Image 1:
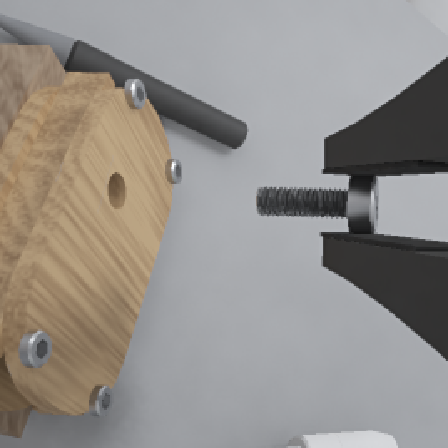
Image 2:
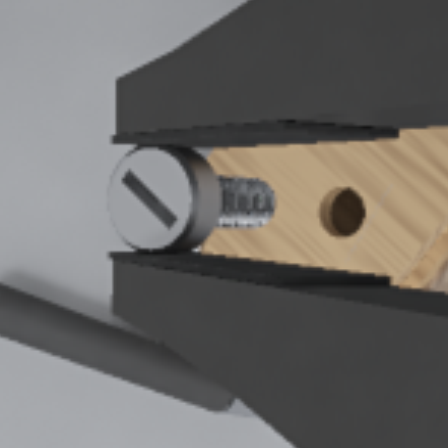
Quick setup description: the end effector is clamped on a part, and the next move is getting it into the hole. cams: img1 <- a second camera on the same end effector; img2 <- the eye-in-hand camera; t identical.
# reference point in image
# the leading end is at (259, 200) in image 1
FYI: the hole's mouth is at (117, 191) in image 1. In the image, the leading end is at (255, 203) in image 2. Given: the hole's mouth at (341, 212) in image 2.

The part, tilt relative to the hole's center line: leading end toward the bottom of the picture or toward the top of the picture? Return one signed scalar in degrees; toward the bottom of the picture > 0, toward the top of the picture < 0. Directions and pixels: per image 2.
0
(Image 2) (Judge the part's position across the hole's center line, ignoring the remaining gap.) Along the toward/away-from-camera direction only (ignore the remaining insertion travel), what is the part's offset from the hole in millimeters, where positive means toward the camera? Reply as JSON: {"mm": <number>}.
{"mm": 1.9}
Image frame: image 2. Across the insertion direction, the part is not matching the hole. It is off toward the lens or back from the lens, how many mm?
Toward the lens, 1.9 mm.
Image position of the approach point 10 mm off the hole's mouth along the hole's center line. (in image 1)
(166, 192)
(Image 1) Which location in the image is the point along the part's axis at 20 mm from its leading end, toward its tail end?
(362, 204)
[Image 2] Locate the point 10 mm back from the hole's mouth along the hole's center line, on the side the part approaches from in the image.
(311, 211)
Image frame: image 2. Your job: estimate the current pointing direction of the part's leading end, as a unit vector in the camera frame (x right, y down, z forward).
[0.48, -0.10, 0.87]
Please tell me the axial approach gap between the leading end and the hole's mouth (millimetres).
29.4 mm
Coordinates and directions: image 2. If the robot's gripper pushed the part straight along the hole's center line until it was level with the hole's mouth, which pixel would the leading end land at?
(354, 206)
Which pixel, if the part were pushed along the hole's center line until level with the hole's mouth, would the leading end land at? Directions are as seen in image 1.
(112, 195)
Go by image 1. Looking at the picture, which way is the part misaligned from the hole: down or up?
Down
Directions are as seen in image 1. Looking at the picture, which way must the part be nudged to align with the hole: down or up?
Up
